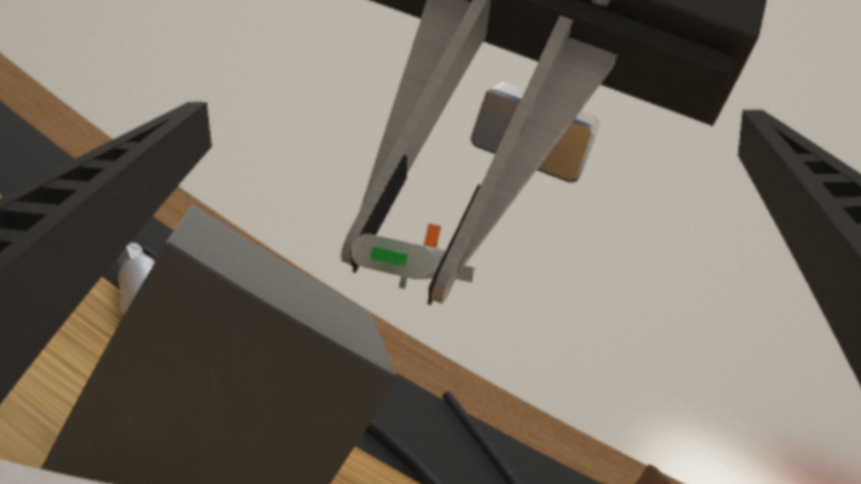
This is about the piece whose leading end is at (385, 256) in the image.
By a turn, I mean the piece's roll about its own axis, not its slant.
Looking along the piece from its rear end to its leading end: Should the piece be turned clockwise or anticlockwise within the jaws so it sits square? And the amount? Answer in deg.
10 degrees anticlockwise
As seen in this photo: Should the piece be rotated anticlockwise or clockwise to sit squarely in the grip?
Clockwise
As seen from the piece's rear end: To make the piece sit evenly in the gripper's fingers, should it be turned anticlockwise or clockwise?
Anticlockwise
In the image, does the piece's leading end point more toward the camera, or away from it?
Toward
